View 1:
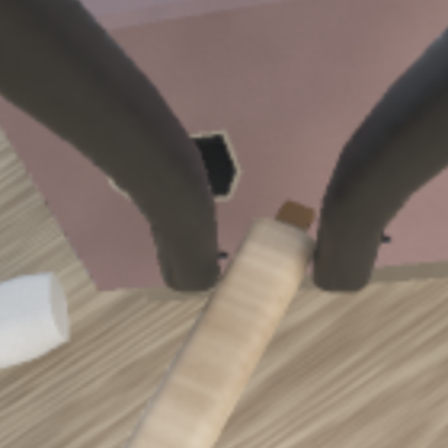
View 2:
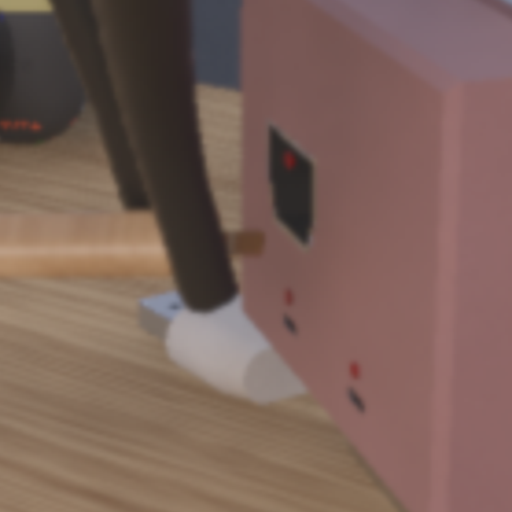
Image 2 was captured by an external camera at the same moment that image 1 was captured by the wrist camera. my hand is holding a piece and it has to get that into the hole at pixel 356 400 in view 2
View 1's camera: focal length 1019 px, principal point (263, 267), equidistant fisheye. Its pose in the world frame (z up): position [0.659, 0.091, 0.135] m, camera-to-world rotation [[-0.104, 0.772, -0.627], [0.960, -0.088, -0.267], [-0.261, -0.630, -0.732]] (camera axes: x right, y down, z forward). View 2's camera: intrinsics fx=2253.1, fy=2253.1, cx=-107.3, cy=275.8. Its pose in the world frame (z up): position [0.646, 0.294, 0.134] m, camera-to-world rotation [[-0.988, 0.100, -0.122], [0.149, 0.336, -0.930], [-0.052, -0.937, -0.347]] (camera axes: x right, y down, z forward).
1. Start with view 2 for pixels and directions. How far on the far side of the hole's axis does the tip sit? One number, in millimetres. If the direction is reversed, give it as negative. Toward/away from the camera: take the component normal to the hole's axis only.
-2
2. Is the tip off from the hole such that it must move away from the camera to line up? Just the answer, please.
yes
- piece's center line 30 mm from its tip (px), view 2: (2, 245)
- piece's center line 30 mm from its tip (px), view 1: (189, 408)
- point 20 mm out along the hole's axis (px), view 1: (366, 357)
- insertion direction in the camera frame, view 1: [0.10, -0.77, 0.63]
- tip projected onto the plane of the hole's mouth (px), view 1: (307, 153)
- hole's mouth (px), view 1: (372, 240)
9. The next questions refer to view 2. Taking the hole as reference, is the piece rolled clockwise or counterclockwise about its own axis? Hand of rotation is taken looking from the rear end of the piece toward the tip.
clockwise
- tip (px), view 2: (264, 243)
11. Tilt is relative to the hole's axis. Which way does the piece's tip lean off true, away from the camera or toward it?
Toward
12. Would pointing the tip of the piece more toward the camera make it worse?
Yes
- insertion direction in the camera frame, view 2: [0.99, -0.10, 0.12]
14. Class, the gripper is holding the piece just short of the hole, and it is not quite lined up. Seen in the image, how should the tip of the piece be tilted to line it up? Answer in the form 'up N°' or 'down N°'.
up 6°
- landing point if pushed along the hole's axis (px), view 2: (343, 234)
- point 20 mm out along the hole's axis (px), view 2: (185, 418)
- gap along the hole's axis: 9 mm
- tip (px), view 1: (301, 205)
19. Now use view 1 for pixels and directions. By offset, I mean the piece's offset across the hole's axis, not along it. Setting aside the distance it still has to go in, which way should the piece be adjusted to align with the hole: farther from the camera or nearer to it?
Farther
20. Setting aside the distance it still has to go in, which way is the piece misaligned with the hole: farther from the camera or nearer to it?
Nearer
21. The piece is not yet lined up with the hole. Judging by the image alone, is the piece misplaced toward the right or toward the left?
Toward the left
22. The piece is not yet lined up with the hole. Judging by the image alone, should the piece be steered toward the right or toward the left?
Toward the right
